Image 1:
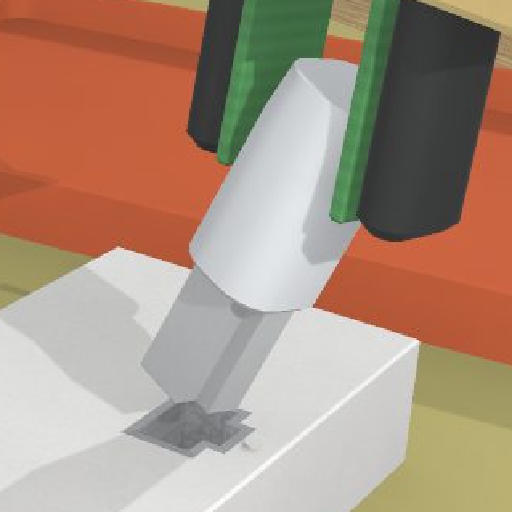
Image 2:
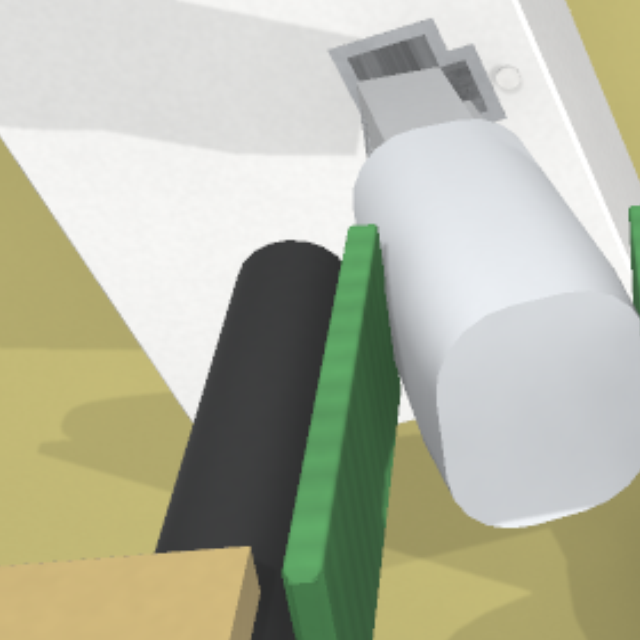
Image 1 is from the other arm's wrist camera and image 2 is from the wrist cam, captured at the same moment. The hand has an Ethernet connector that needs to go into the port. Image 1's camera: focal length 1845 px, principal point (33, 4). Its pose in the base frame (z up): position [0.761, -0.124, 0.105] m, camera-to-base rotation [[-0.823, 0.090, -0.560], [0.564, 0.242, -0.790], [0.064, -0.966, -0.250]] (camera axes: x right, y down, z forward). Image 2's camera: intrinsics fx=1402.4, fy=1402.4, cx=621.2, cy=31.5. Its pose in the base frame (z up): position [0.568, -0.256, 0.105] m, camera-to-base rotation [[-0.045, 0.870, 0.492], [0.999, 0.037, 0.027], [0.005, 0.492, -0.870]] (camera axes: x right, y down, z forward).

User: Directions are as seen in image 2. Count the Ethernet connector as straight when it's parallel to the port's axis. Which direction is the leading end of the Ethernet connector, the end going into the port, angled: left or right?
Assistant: left
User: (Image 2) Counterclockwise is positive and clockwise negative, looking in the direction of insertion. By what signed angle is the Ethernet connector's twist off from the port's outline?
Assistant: -16.6°
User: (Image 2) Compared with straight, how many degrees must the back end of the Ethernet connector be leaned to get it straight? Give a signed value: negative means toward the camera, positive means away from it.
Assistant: +15.7°
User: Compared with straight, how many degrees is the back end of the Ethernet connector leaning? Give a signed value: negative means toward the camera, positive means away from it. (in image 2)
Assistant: -15.7°
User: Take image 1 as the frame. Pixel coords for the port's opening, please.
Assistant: (187, 422)
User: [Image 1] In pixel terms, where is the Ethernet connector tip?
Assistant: (191, 380)
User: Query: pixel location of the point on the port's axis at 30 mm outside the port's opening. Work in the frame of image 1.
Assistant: (211, 175)
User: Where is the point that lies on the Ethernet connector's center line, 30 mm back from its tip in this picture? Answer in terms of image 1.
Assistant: (311, 168)
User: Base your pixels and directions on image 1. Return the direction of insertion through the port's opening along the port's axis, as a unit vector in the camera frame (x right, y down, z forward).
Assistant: [-0.06, 0.97, 0.25]
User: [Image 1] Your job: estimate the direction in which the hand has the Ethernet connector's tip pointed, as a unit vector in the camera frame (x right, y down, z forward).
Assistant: [-0.40, 0.84, 0.37]
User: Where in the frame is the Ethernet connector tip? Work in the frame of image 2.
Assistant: (406, 140)
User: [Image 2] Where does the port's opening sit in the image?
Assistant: (414, 104)
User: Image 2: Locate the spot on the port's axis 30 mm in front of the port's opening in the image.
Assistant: (356, 353)
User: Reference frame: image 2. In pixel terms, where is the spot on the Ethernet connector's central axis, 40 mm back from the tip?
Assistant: (548, 409)
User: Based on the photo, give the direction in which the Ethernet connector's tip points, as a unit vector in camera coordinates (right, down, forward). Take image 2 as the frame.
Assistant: [-0.33, -0.30, 0.90]
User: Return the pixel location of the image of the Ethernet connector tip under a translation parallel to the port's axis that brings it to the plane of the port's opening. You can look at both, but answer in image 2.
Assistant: (414, 104)
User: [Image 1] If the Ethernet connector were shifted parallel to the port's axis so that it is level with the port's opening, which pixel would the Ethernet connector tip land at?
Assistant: (187, 422)
